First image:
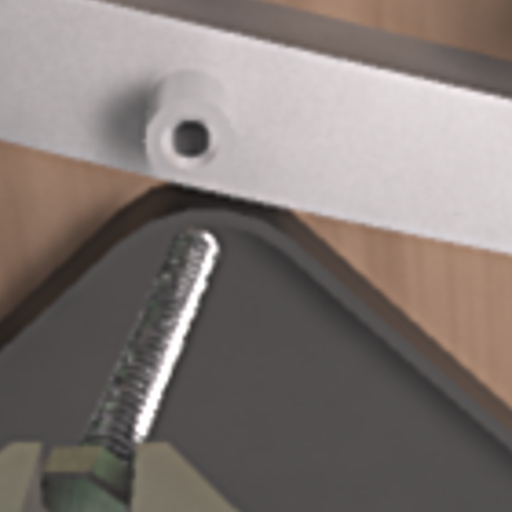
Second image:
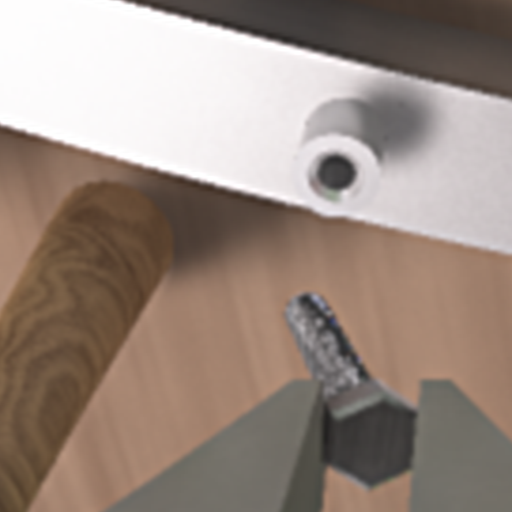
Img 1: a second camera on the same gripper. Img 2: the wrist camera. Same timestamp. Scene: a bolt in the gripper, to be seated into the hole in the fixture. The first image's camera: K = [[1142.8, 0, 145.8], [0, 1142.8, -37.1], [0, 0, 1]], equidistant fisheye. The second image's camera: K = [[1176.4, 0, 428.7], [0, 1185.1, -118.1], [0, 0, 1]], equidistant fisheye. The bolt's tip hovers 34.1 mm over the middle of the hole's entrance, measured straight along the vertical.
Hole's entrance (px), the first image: [190, 142]
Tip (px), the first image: [196, 246]
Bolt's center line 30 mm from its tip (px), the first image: [106, 455]
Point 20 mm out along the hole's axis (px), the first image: [193, 200]
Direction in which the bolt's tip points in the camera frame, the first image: [0.29, -0.40, 0.87]
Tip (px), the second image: [306, 312]
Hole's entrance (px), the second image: [336, 176]
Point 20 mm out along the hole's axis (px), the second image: [320, 246]
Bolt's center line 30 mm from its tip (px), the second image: [361, 416]
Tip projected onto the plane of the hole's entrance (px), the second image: [336, 181]
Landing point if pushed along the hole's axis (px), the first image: [190, 137]
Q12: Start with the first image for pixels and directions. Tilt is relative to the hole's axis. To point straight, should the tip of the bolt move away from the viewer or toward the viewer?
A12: away
